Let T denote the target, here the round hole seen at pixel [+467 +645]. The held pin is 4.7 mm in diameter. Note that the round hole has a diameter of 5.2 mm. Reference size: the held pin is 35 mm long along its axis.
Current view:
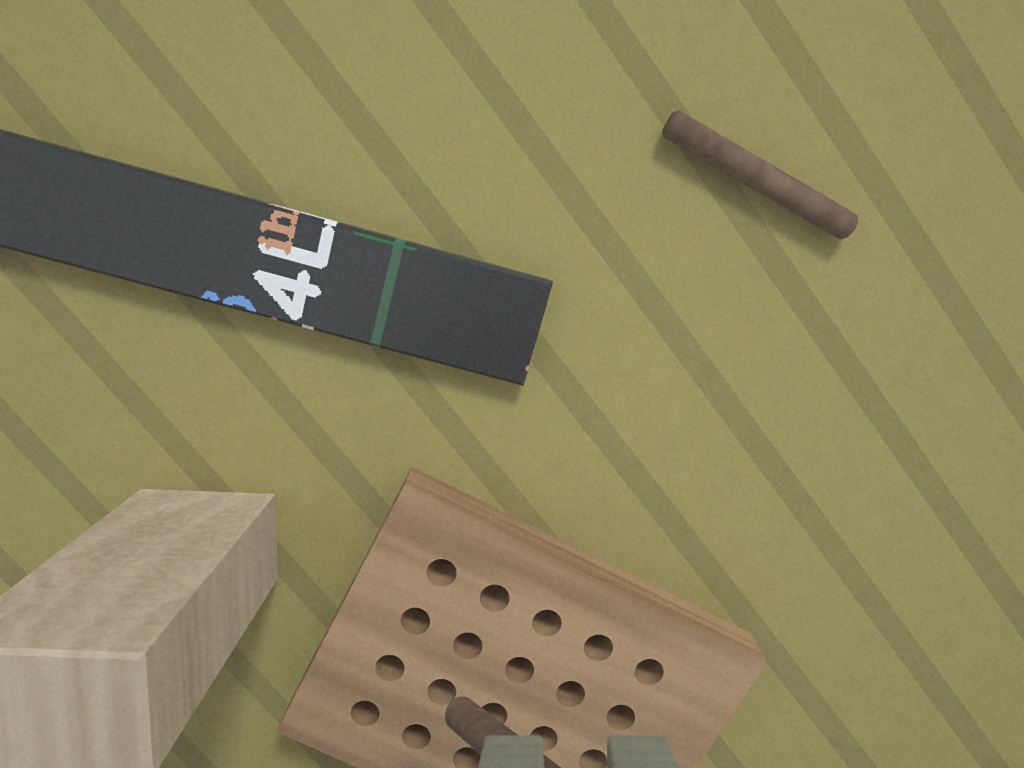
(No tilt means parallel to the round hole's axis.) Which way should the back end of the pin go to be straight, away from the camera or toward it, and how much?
Away from the camera, 18 degrees.
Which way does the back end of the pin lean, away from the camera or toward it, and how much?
Toward the camera, 18 degrees.
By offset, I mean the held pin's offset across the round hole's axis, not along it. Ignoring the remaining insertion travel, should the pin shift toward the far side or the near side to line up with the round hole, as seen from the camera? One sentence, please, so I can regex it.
It should shift toward the far side.
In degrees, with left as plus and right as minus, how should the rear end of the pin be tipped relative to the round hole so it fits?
+26°
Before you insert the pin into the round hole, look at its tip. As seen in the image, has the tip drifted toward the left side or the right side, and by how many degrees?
The left side, 26 degrees
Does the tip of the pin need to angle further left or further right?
Further right
